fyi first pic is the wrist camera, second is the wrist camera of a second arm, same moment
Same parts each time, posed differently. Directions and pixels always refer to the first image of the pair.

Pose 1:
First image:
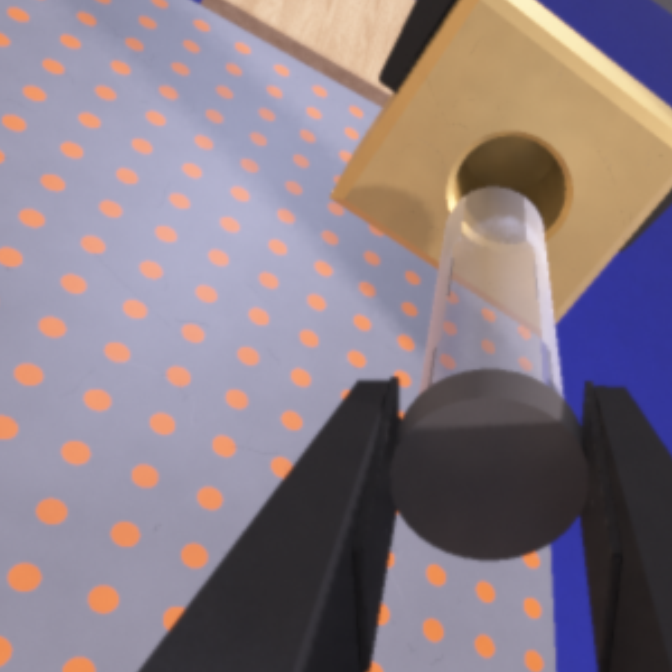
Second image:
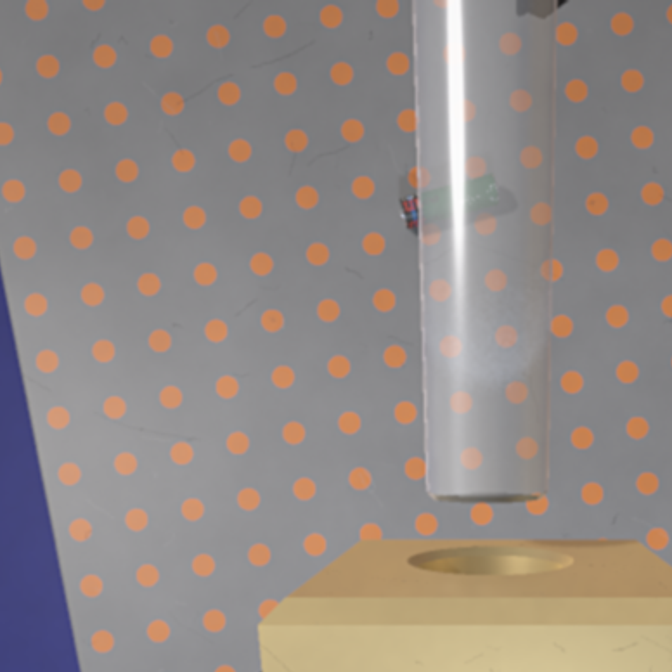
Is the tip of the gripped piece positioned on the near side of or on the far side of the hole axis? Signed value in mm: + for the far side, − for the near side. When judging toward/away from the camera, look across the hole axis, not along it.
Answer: 4.6

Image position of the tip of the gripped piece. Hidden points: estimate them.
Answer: (494, 232)

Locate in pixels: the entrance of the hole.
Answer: (510, 193)

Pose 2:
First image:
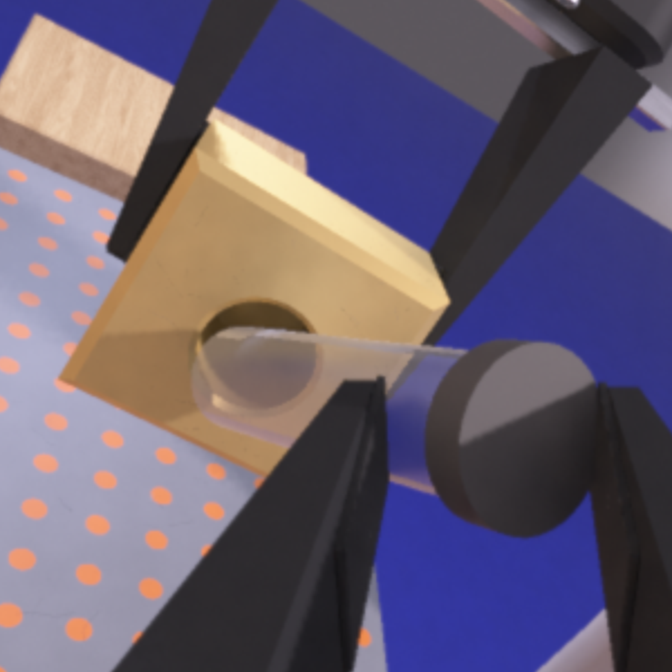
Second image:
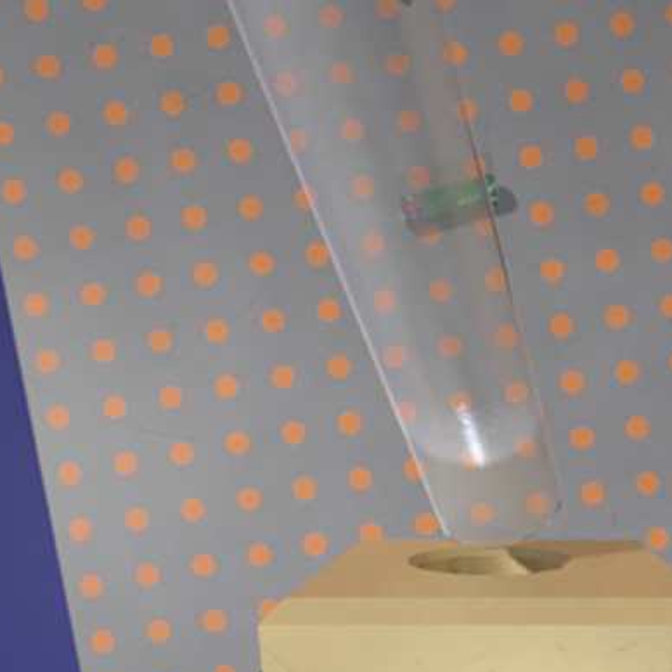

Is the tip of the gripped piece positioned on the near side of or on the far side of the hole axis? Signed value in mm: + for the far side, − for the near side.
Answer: 1.2

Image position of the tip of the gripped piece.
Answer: (239, 377)

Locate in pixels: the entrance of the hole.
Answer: (256, 359)

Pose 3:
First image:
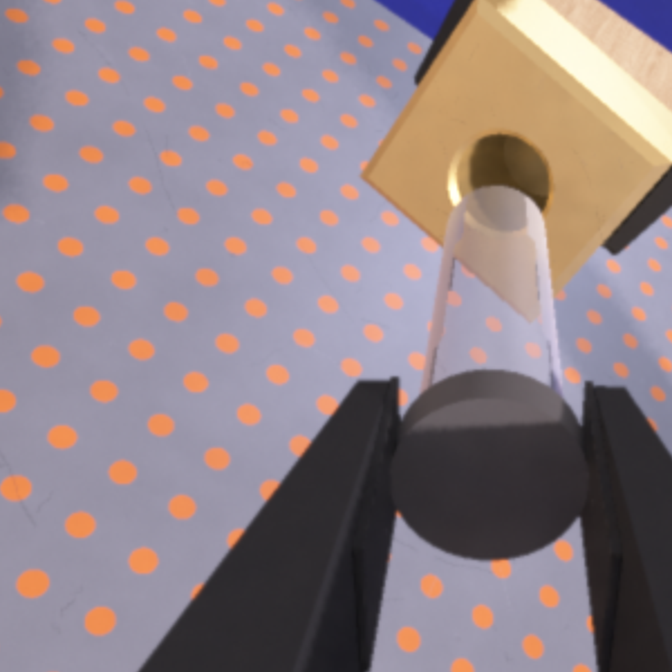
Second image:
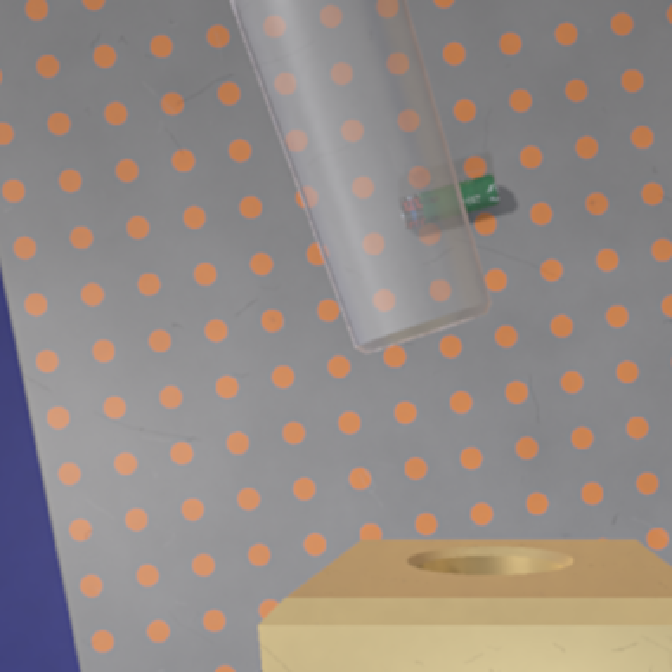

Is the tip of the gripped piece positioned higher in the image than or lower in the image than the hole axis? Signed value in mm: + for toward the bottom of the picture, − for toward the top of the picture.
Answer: 1.0

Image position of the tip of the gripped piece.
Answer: (495, 231)

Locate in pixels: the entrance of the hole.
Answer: (500, 185)

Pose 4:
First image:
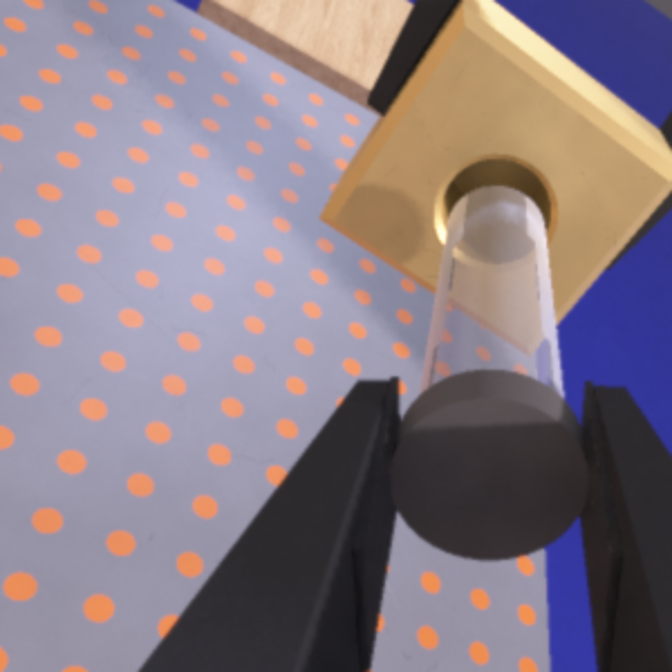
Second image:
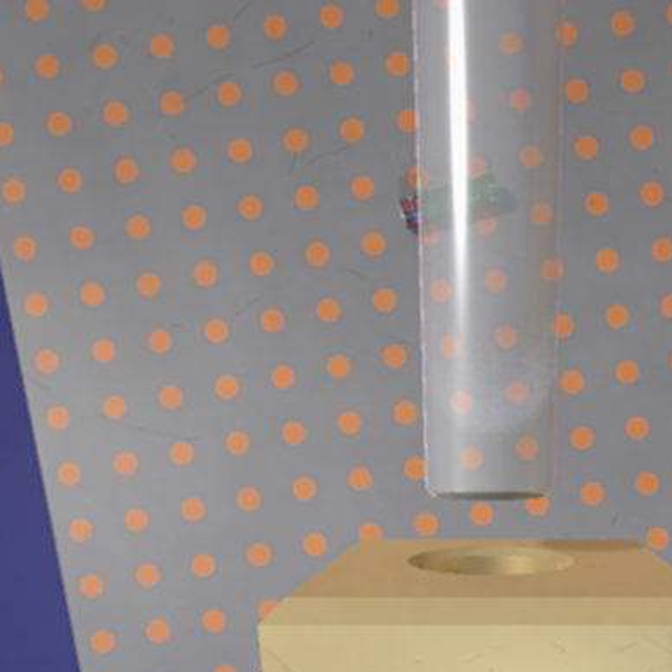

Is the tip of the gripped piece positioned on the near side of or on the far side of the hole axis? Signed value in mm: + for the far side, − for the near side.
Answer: 0.0

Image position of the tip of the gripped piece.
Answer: (495, 231)

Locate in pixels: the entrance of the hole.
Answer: (496, 214)

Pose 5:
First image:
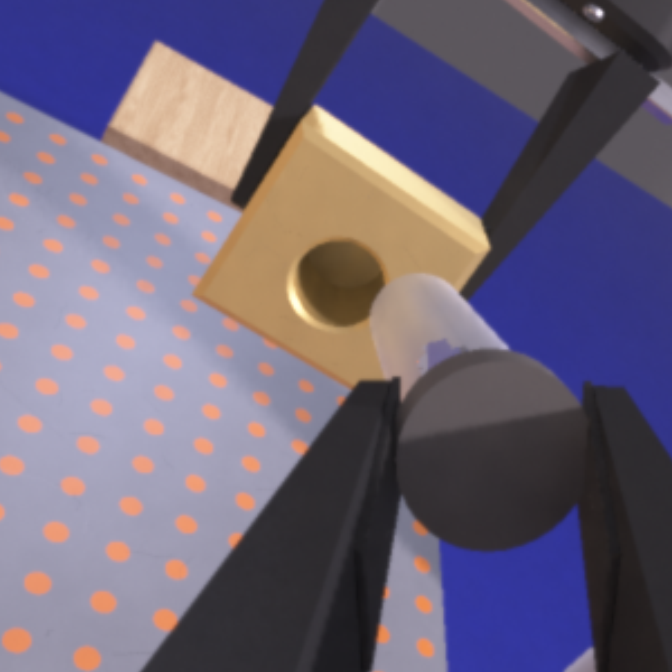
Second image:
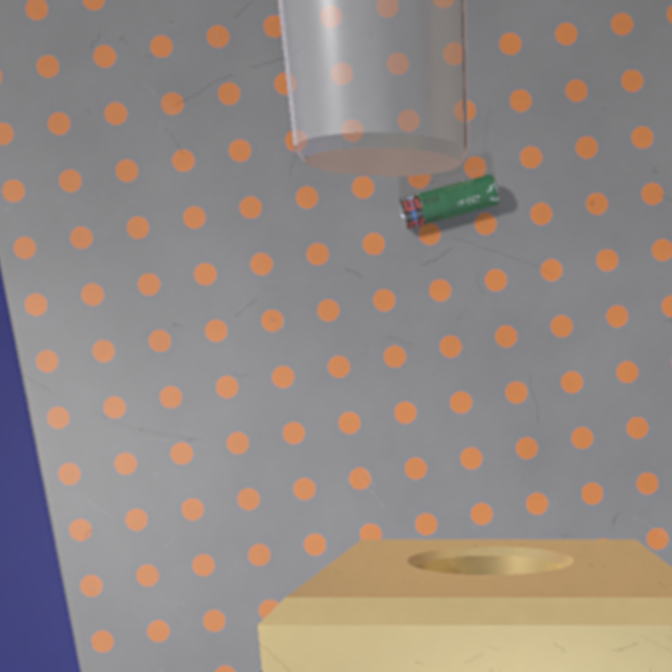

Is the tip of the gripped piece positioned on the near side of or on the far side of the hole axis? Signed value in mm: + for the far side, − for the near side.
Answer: -8.7

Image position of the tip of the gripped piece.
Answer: (417, 319)

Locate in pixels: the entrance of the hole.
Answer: (339, 286)

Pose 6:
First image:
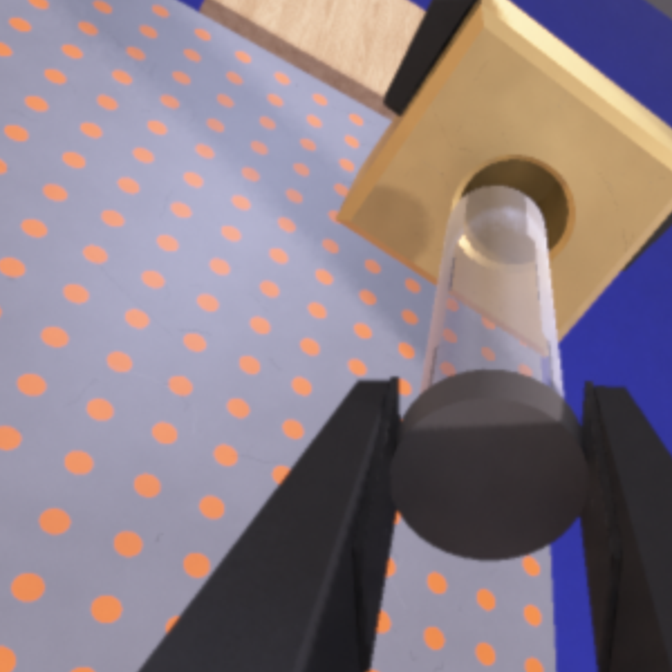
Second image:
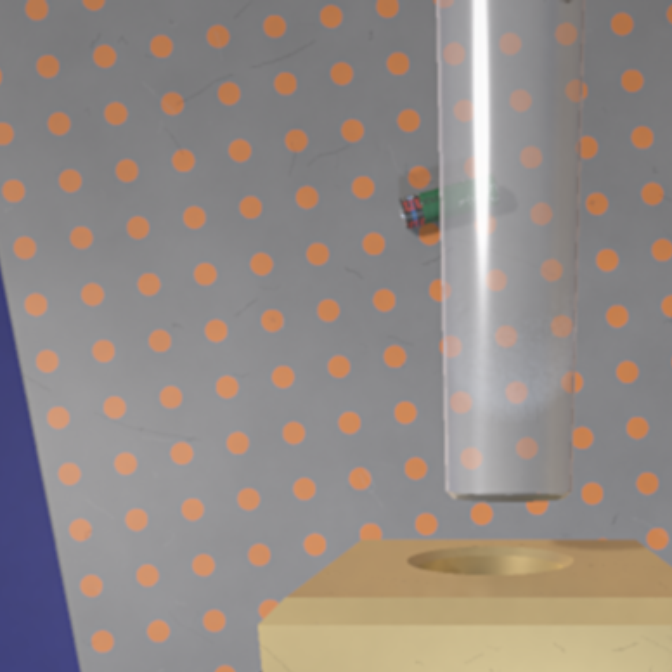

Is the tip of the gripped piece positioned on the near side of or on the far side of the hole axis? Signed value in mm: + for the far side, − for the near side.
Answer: 0.0

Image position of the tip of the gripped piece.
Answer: (495, 231)

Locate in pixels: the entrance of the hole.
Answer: (513, 215)
